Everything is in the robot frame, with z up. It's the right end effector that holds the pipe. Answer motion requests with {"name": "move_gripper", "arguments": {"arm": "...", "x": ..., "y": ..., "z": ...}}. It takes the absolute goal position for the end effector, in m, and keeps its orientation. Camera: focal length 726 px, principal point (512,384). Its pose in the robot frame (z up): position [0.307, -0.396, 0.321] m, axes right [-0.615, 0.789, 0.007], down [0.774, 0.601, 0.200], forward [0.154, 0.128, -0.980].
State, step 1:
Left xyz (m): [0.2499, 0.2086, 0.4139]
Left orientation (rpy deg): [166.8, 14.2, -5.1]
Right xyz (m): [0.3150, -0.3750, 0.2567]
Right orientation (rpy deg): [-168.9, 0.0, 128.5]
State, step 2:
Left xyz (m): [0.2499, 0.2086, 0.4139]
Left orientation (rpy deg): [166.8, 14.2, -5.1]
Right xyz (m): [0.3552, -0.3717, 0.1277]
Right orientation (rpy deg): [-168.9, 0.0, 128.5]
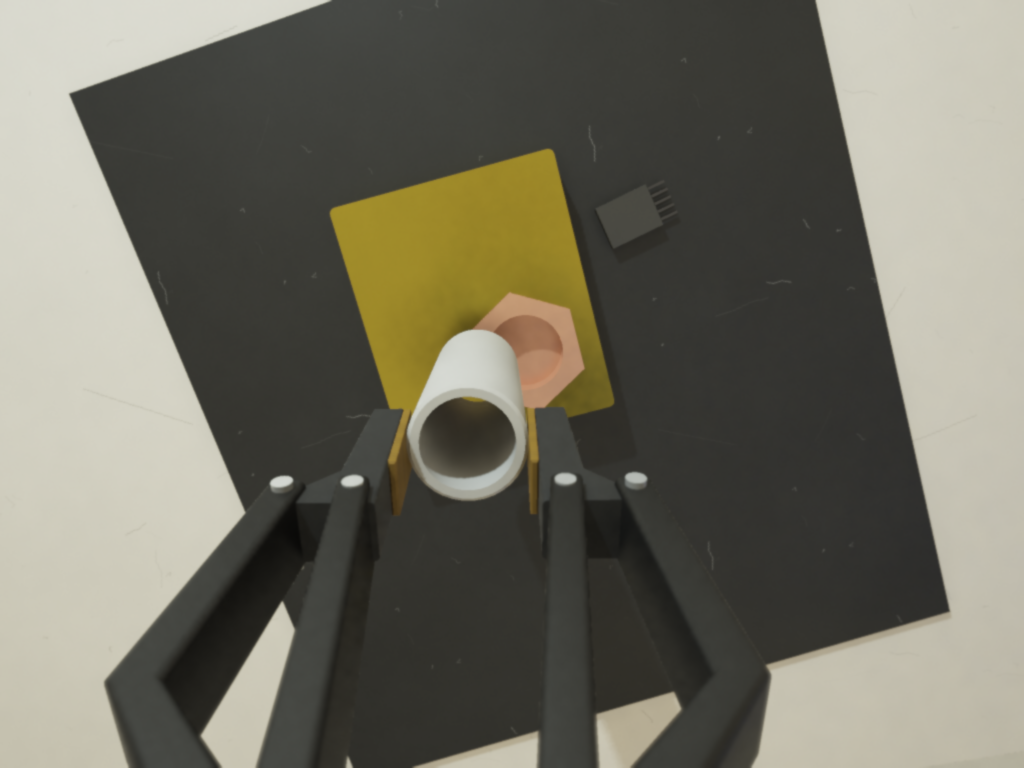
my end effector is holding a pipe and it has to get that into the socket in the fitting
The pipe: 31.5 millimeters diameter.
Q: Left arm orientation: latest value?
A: [166.8, 14.2, -5.1]
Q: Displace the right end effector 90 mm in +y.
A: {"name": "move_gripper", "arguments": {"arm": "right", "x": 0.3552, "y": -0.2817, "z": 0.1277}}
